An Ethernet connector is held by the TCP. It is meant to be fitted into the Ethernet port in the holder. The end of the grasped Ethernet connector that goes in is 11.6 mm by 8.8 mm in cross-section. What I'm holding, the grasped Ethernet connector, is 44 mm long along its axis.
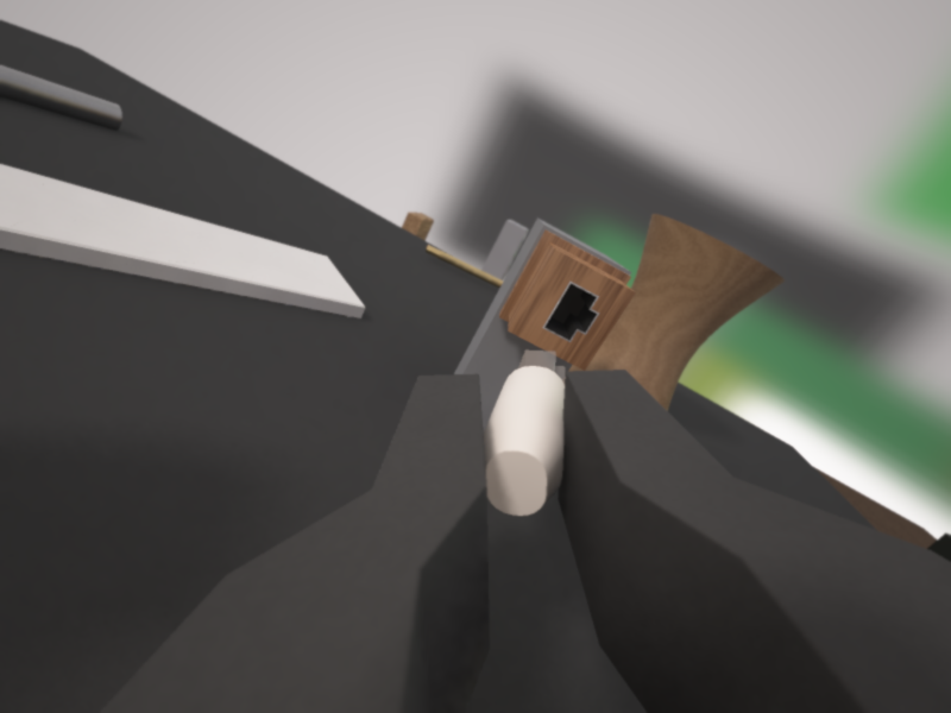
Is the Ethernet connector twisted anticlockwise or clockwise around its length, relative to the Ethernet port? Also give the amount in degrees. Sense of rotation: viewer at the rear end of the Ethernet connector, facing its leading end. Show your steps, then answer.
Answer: Across its leading end, its midline runs from [520, 374] to [559, 376]
Matched to the Ethernet port, that would run from [522, 365] to [557, 385]
So it's rolled about 28° anticlockwise
So: anticlockwise, 28 degrees
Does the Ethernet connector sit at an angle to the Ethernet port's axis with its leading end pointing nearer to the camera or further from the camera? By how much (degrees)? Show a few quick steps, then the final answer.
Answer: Leading end at [539, 375]
30 mm back along its center line: [526, 435]
If it were straight, that would be at [549, 446]
The difference has a component of 15.0 px nearer to the camera
At about 5.56 px/mm, that's 15.0 / 5.56 = 2.7 mm
Its rear end leans asin(2.7 / 30) = 5° that way, so its leading end points further from the camera
So: further, 5 degrees
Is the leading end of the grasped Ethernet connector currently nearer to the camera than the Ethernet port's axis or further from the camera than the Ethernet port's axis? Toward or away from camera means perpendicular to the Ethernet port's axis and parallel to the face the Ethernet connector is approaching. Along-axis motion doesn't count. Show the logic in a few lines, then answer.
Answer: Leading end at [539, 375], Ethernet port at [570, 312]
Gap along the axis ≈ 10.0 mm
Pushed straight in, it lands at [537, 359]
Its miss has a component of 37.6 px further from the camera
Scale that way ≈ 3.99 px/mm
Offset = 37.6 / 3.99 = 9.4 mm
So: further
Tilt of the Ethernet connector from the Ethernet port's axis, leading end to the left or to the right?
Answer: right
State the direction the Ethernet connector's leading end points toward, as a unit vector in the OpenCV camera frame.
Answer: [0.21, -0.28, 0.94]
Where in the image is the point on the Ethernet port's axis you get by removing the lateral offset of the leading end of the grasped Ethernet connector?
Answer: [575, 324]
